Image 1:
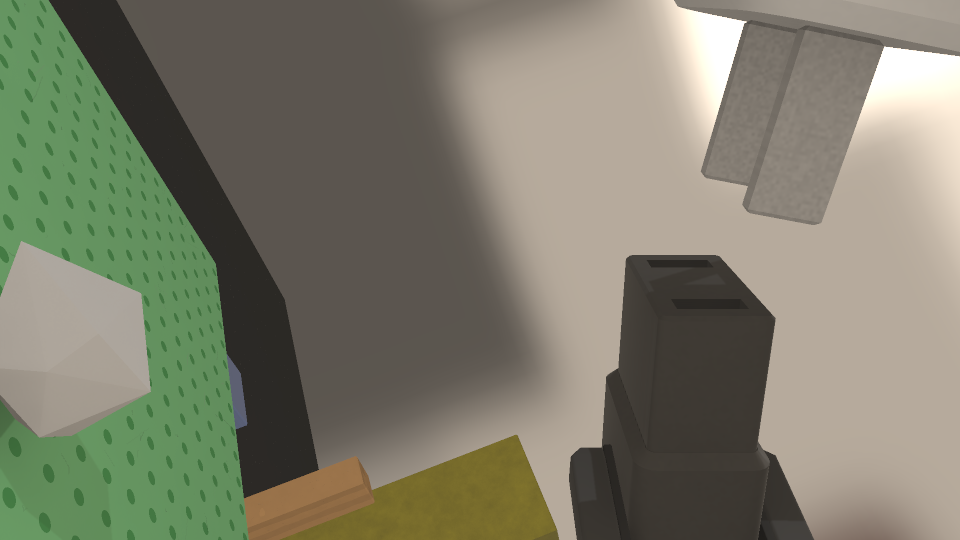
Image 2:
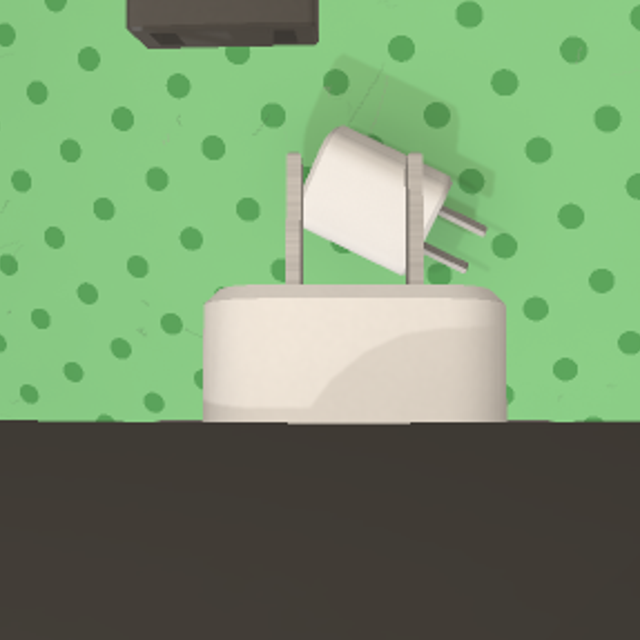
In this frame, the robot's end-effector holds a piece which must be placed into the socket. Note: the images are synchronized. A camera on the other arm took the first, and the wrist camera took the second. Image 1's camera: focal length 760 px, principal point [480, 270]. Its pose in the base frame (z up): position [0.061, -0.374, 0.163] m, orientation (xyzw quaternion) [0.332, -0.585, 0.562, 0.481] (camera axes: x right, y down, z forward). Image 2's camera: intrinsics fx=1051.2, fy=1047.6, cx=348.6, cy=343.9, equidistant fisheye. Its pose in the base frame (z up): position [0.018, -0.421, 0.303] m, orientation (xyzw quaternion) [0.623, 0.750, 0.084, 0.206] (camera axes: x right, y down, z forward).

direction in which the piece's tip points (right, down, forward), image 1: [-0.19, 0.92, 0.33]
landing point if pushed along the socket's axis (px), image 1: [736, 334]
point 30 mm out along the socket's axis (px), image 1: [722, 5]
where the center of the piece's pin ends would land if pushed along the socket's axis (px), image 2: [354, 35]
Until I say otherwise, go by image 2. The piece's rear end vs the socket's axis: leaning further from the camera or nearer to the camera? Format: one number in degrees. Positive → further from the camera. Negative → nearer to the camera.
-11
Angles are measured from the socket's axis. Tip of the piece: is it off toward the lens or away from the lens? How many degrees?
Away from the lens, 11°
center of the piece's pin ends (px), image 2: [354, 158]
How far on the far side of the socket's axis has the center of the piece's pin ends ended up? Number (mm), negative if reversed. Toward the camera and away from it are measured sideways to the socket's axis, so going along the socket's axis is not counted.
-1.3
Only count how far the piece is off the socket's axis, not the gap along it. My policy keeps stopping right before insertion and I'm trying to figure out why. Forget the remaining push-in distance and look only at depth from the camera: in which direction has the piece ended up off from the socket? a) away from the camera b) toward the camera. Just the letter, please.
b
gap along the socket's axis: 13.6 mm
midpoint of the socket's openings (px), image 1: [693, 282]
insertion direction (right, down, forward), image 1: [0.00, 0.94, 0.34]
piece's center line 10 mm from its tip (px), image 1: [789, 88]
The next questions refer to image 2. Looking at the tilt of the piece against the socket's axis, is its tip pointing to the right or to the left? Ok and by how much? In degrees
1° right
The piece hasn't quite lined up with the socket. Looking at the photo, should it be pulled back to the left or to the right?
It should be pulled back to the left.
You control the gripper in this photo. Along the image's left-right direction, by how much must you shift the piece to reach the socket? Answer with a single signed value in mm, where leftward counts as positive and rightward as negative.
+14.0 mm
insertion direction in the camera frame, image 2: [0.00, -0.99, -0.10]
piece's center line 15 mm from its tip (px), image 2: [354, 296]
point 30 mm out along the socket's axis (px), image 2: [226, 310]
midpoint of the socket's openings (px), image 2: [225, 37]
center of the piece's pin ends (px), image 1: [754, 198]
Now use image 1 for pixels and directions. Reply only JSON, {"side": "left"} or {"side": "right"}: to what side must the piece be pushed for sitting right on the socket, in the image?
{"side": "left"}
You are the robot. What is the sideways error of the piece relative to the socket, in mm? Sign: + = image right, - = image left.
+4.9 mm
